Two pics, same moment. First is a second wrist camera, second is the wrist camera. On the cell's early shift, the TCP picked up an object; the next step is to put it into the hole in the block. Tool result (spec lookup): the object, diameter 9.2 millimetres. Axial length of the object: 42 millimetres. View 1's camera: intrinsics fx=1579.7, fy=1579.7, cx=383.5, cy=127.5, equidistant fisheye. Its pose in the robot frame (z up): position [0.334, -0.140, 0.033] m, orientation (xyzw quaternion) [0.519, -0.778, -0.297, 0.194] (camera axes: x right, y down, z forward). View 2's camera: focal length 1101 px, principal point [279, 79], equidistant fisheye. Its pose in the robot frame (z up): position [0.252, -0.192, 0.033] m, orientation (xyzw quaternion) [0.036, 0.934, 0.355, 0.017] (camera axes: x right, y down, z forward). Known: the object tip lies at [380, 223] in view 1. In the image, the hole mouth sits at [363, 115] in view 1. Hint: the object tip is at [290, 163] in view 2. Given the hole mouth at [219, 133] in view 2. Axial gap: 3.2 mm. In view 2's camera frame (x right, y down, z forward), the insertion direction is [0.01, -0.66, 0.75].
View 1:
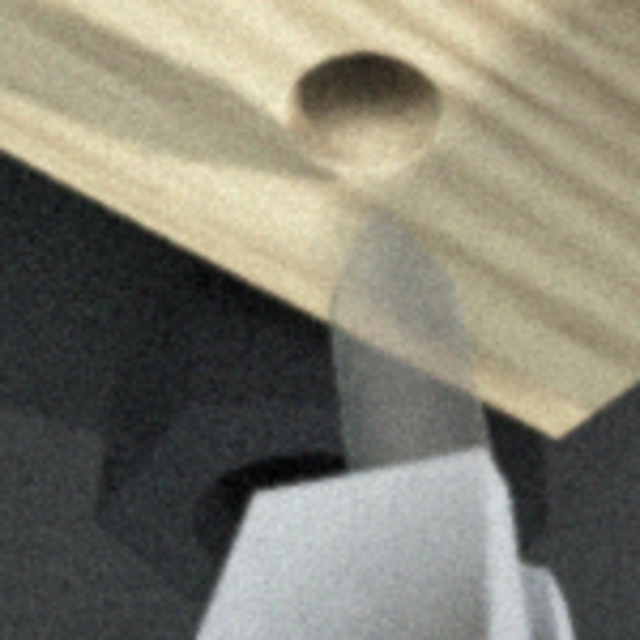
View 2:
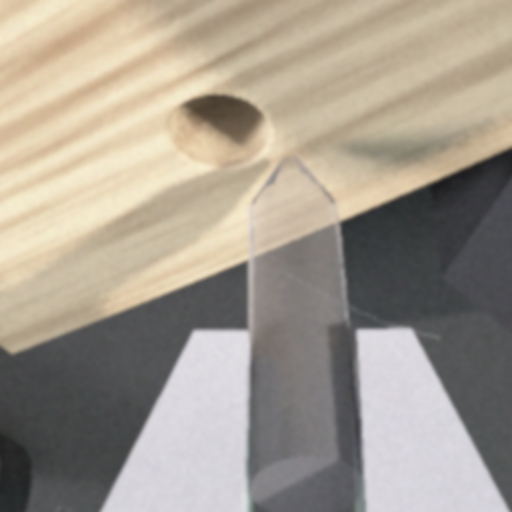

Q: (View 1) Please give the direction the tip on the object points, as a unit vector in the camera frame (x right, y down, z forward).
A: [-0.11, -0.65, 0.75]
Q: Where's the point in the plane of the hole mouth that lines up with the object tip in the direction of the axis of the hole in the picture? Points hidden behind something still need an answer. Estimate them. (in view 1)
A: [381, 193]
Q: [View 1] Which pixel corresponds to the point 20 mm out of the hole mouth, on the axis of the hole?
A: [358, 323]
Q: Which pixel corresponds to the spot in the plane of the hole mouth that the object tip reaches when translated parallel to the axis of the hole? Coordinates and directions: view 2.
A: [290, 142]
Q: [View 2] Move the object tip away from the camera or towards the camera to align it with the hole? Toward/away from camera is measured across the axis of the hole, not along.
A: Towards
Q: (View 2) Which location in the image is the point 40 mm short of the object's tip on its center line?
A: [306, 471]
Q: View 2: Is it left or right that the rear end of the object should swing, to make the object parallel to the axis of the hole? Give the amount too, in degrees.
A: Left, 1°
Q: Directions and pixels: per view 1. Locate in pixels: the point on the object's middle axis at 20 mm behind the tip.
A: [415, 436]
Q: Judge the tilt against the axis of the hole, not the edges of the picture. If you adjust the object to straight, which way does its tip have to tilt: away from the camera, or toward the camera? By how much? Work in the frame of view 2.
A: Toward the camera, 7 degrees
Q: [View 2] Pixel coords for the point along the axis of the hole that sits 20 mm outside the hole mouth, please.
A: [210, 278]
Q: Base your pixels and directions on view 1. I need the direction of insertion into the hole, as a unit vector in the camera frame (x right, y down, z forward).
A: [0.01, -0.66, 0.75]
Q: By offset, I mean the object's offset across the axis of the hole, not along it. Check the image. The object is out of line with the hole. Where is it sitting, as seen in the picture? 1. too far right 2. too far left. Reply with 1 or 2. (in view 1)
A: 1
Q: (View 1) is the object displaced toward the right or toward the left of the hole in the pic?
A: toward the right
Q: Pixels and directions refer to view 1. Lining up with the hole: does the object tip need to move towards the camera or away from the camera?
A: Towards
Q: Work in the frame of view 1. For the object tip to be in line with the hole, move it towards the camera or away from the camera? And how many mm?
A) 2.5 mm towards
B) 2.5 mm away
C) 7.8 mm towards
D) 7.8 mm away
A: C
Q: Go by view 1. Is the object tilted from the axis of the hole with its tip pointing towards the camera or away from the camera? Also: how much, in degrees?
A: Away, 1°
